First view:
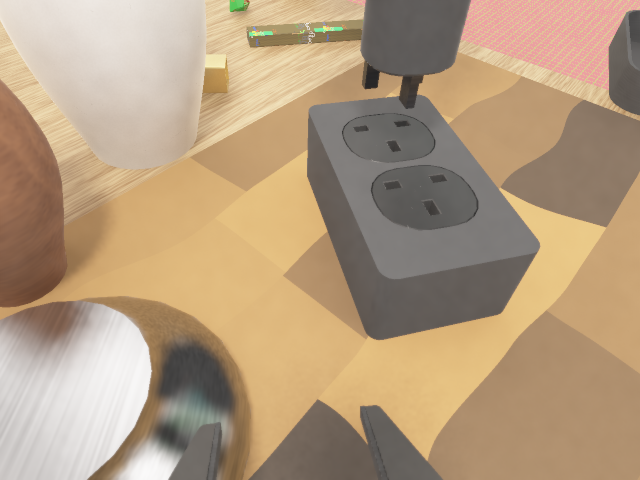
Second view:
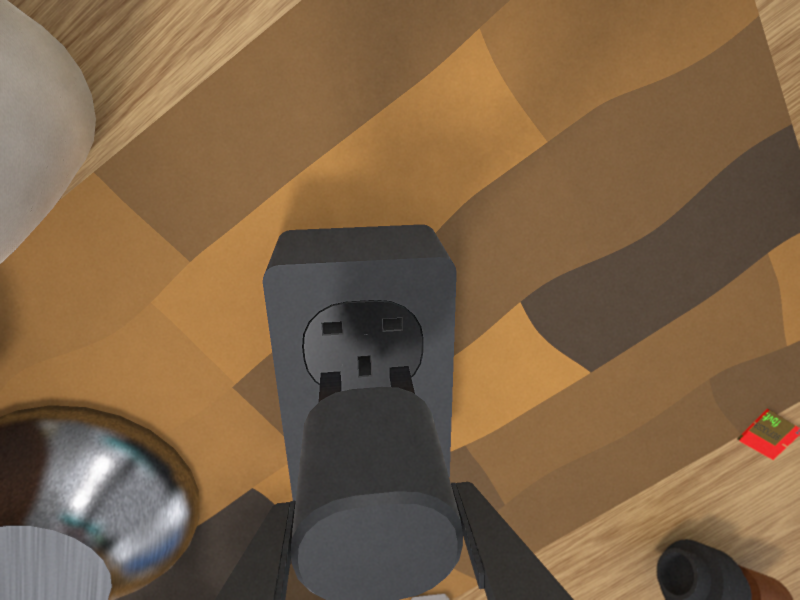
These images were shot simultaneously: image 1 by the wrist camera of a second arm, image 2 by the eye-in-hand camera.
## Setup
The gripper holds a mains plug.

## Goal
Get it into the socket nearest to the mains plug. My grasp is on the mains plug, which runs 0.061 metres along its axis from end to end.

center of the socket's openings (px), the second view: [363, 349]
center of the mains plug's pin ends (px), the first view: [399, 95]
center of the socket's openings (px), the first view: [388, 136]
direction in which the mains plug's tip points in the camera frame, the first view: [-0.04, 0.68, 0.73]
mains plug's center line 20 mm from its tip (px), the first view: [407, 51]
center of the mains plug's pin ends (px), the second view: [366, 398]
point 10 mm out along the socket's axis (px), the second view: [365, 363]
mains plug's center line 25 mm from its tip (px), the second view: [370, 448]

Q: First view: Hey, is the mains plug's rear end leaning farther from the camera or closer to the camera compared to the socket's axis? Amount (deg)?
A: 0°
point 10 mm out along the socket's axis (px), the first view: [391, 118]
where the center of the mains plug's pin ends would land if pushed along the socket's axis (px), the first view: [391, 141]

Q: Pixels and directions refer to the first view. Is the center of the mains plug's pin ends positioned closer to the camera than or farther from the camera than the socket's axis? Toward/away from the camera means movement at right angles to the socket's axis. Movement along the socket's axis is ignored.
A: closer

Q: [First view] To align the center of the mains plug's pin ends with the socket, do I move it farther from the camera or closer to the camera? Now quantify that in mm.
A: 4.1 mm farther

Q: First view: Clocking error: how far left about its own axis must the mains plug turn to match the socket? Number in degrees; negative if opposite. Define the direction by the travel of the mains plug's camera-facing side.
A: 0

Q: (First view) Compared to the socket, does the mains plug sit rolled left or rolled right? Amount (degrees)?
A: 0°
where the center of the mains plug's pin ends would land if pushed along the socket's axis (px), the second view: [363, 359]

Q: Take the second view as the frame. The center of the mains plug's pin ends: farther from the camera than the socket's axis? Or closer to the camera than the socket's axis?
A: farther

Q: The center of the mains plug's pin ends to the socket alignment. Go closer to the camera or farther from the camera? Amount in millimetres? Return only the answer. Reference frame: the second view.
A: 4.4 mm closer
